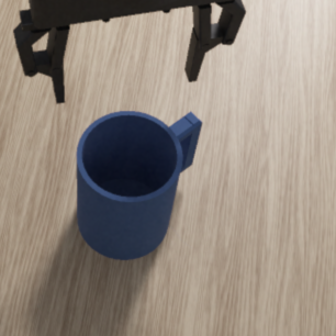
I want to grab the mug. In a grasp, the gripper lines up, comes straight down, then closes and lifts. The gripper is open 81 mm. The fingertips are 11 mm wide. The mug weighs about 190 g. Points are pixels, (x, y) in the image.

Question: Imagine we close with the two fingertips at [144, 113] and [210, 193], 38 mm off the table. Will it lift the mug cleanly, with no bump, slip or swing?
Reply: Yes
